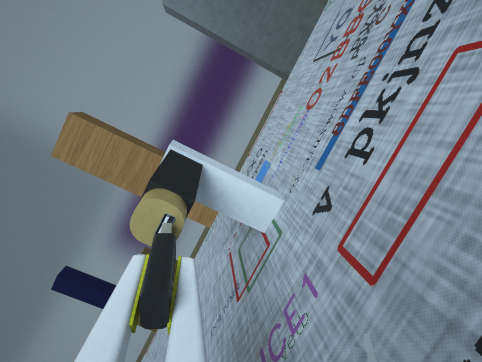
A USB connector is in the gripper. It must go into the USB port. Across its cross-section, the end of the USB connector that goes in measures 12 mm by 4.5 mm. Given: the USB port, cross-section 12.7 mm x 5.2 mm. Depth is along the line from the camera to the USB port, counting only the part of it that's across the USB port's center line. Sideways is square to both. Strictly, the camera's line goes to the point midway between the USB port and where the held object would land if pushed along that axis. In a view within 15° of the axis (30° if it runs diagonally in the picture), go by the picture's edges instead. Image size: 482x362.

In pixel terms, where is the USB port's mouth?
(164, 226)
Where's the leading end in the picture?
(167, 234)
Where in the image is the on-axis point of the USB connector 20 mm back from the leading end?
(163, 259)
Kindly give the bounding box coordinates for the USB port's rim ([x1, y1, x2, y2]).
[154, 213, 175, 240]
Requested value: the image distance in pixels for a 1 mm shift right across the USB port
2.2
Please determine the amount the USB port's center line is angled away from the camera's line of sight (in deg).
28
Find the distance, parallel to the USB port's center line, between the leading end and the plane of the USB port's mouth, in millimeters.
2.1 mm
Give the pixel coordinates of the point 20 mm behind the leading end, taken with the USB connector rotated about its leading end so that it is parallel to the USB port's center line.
(159, 257)
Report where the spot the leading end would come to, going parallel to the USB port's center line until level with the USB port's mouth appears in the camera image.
(167, 232)
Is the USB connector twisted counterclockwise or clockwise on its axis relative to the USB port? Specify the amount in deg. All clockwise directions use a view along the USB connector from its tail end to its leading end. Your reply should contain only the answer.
23° counterclockwise
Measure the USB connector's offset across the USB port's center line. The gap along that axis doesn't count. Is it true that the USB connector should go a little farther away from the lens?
No
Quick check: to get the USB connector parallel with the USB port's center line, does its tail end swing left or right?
left
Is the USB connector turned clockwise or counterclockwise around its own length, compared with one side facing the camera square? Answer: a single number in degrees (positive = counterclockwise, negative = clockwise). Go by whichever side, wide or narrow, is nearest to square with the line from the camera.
8
